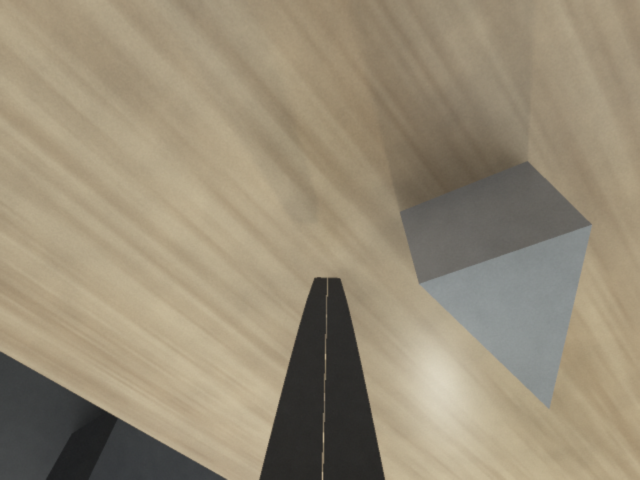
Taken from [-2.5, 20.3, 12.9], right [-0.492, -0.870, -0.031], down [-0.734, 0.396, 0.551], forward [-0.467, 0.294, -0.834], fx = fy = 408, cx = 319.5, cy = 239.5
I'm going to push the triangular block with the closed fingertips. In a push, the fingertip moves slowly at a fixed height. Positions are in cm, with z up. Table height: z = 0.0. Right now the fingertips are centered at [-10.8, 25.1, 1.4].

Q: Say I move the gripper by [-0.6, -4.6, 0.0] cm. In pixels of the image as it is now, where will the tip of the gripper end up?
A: [455, 246]

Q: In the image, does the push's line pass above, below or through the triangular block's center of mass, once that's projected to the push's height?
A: Above it

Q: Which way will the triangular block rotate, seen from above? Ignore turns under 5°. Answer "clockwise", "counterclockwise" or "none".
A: clockwise
